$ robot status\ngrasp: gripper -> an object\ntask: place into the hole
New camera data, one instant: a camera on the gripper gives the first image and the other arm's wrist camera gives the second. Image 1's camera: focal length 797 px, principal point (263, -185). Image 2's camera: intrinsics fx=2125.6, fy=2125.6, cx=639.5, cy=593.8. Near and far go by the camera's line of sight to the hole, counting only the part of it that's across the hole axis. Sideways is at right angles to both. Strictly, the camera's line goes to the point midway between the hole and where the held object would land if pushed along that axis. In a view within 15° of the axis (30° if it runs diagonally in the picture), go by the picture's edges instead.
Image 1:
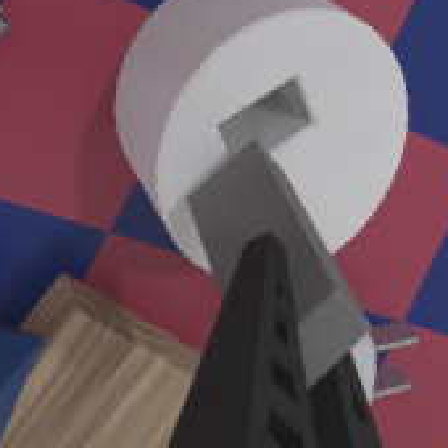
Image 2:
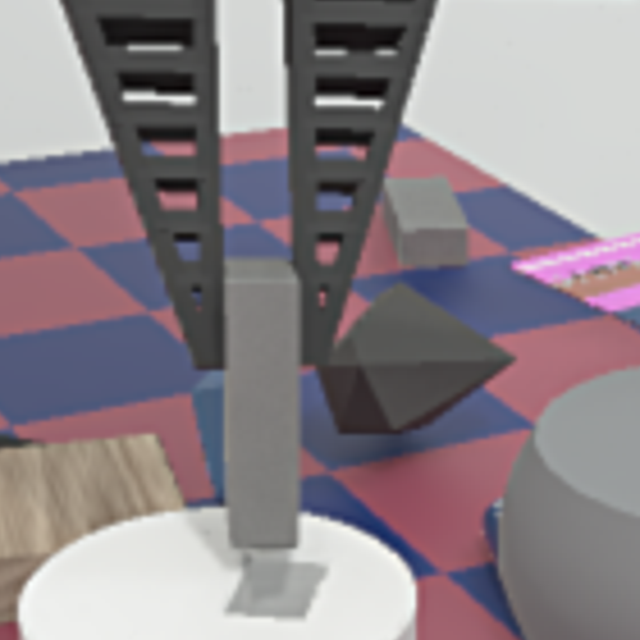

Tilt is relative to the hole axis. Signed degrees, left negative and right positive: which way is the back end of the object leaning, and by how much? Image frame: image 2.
+2°
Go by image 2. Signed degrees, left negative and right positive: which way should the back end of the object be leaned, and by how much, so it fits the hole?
-2°
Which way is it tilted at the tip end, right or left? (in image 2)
left
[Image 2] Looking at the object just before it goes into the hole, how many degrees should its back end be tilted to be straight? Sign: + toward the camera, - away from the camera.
+8°
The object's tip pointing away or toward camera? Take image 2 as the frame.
toward
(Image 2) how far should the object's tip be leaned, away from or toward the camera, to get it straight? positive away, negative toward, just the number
+8°
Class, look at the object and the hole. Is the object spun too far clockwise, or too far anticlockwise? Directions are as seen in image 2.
anticlockwise
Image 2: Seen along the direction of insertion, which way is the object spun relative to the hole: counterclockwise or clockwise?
It's spun counterclockwise.
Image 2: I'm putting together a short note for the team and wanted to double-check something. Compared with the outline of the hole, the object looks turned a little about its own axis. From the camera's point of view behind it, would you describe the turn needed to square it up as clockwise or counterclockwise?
Clockwise
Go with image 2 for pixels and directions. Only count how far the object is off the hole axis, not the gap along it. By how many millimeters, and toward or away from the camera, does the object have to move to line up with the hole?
12 mm toward the camera.
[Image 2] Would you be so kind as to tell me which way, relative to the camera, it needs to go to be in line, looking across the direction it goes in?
Toward the camera
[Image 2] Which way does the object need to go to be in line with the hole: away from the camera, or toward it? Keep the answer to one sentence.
It needs to go toward the camera.
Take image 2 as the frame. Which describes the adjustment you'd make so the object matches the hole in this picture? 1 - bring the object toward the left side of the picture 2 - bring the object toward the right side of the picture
2
